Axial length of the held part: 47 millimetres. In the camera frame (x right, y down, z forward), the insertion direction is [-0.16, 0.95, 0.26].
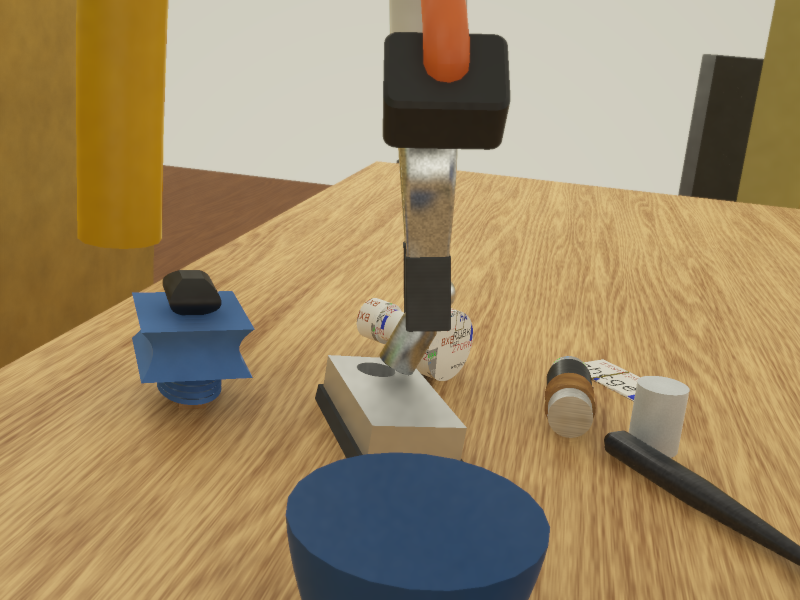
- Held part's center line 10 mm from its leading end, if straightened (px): [399, 344]
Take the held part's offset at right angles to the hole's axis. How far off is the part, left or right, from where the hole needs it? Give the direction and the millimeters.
8.5 mm right
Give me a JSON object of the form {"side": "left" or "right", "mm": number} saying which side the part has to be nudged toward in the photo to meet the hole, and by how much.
{"side": "left", "mm": 8.5}
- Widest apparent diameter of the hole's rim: 39 px
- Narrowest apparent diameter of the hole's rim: 13 px
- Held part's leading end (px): [395, 364]
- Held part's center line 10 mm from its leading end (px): [406, 346]
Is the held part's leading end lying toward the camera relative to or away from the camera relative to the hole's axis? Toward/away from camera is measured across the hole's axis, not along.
Toward
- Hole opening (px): [376, 369]
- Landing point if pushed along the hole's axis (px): [393, 374]
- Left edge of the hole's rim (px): [356, 366]
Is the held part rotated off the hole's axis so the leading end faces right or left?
Left
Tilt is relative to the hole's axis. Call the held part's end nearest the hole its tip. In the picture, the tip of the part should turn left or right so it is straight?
right
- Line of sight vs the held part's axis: 73°
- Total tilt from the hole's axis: 20°
